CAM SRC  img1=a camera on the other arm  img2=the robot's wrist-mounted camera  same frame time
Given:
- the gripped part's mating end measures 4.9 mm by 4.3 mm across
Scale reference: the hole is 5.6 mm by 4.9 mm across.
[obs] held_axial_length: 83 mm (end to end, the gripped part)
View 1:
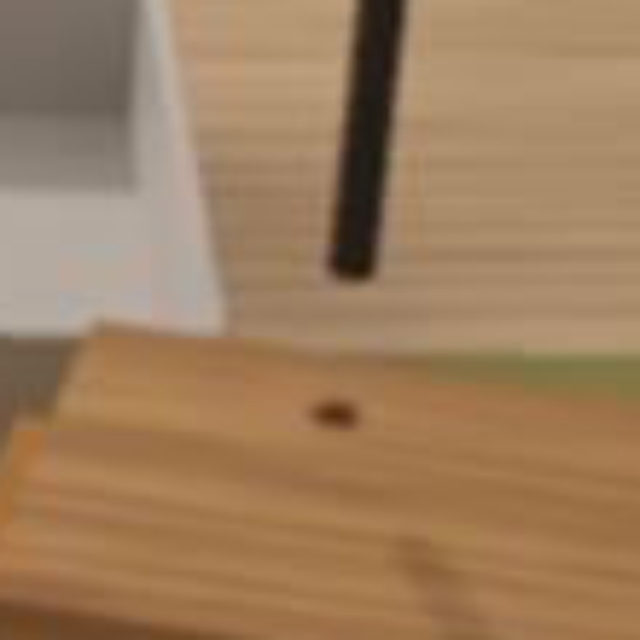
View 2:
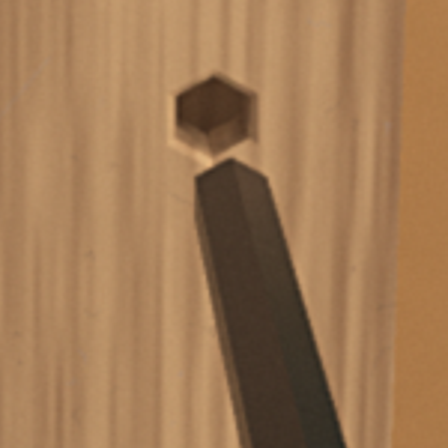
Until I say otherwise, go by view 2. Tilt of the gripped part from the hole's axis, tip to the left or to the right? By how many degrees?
Left, 0.1°
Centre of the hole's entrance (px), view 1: [337, 413]
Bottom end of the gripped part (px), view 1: [351, 274]
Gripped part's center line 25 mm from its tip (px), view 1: [378, 34]
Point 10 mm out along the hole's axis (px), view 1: [347, 324]
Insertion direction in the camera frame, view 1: [-0.05, 0.89, 0.44]
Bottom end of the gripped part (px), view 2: [230, 194]
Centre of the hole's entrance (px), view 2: [212, 119]
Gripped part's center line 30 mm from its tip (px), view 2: [280, 397]
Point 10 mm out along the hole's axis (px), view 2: [224, 168]
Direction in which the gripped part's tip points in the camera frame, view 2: [0.00, -0.21, 0.98]
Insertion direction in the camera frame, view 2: [0.00, -0.21, 0.98]
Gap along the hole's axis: 16 mm
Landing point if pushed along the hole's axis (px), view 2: [211, 116]
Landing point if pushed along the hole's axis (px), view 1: [335, 413]
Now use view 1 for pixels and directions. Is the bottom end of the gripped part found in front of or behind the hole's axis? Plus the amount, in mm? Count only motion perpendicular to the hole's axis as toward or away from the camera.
0 mm
